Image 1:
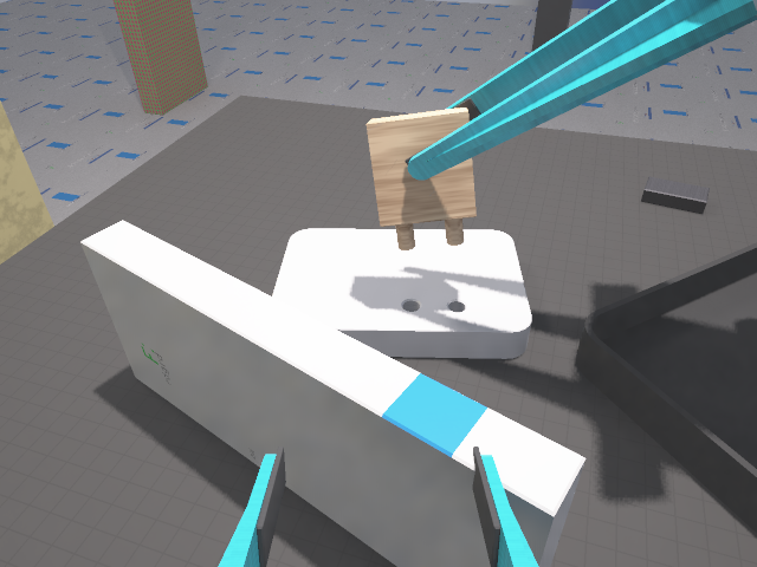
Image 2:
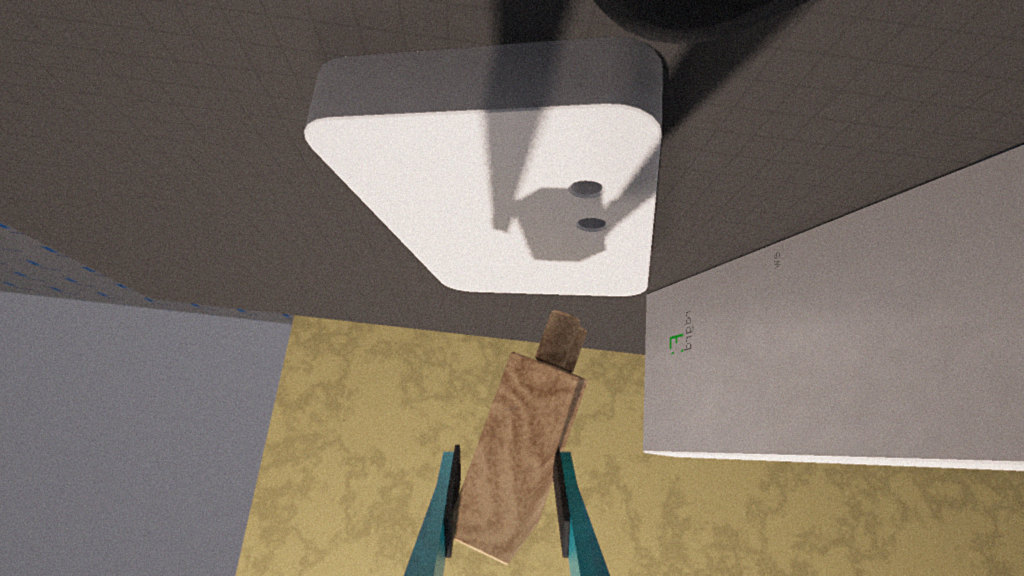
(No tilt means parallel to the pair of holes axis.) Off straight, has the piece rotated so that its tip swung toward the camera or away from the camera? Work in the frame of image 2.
Toward the camera
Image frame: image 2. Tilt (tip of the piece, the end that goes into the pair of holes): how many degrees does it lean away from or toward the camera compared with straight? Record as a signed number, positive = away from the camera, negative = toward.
-9°
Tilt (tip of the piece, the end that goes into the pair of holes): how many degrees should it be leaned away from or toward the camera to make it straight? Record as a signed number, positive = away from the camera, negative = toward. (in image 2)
9°
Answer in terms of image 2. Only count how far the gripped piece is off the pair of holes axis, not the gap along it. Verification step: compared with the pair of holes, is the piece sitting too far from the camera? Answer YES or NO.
YES
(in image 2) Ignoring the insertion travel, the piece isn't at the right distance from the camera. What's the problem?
It's too far from the camera.
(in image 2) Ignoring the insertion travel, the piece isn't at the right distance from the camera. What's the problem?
It's too far from the camera.
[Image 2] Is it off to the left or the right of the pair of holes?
left
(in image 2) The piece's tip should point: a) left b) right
a
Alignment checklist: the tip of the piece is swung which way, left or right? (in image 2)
right
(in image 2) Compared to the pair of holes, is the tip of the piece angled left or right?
Right.
